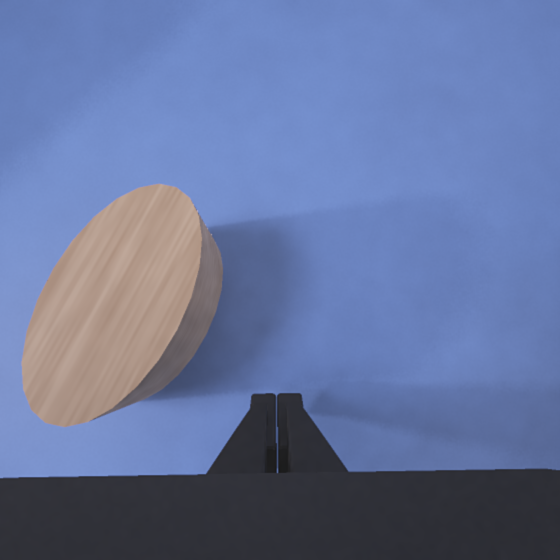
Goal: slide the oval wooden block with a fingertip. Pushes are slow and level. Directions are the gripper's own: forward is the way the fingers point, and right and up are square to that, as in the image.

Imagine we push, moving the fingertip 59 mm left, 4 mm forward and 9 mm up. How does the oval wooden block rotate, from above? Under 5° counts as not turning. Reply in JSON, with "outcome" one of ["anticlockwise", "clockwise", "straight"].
{"outcome": "clockwise"}

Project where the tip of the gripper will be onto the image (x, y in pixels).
(91, 378)

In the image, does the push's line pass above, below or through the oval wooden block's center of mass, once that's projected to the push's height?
Below it

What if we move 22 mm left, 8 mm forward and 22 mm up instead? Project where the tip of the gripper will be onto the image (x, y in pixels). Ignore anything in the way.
(209, 332)

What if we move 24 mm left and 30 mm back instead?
(178, 473)
